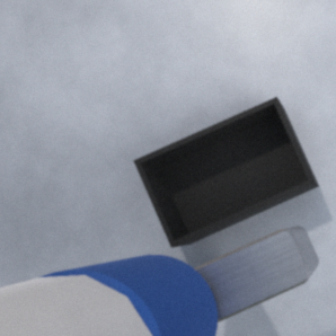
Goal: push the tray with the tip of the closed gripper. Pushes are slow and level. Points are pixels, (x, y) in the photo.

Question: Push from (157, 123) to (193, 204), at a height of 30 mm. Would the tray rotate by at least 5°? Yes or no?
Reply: Yes
